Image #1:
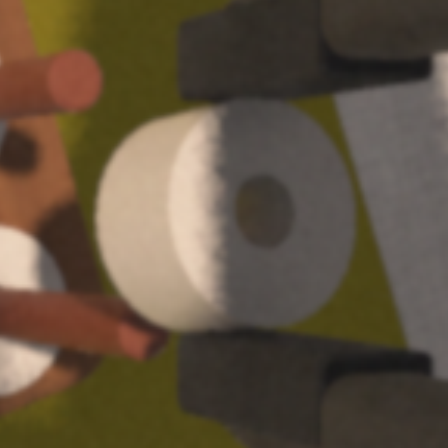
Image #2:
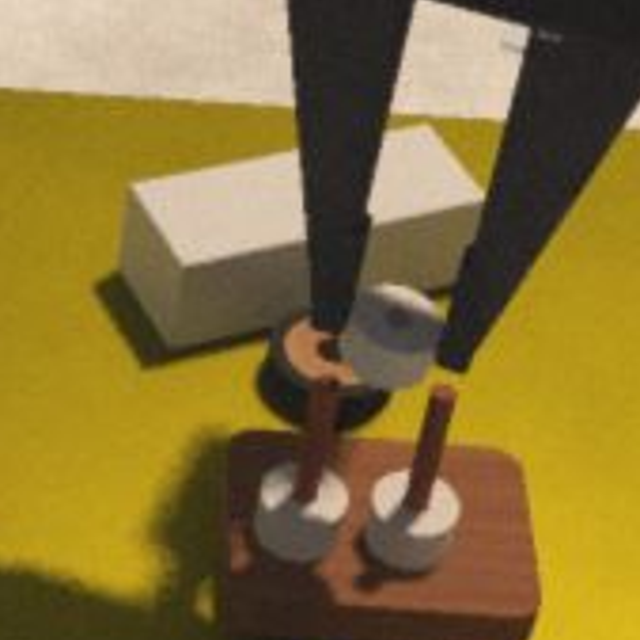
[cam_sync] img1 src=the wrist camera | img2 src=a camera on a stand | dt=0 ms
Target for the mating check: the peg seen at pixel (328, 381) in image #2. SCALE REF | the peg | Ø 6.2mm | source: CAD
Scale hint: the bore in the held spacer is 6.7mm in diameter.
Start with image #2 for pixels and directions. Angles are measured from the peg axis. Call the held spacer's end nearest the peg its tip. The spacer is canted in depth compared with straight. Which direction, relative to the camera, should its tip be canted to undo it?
Toward the camera
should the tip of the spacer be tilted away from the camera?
no
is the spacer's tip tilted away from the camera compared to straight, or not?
yes
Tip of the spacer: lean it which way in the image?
Right
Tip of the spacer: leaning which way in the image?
Left
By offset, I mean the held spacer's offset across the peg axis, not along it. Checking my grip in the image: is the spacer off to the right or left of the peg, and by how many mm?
Right, 11.0 mm
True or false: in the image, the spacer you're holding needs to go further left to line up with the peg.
True
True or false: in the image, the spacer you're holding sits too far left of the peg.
False
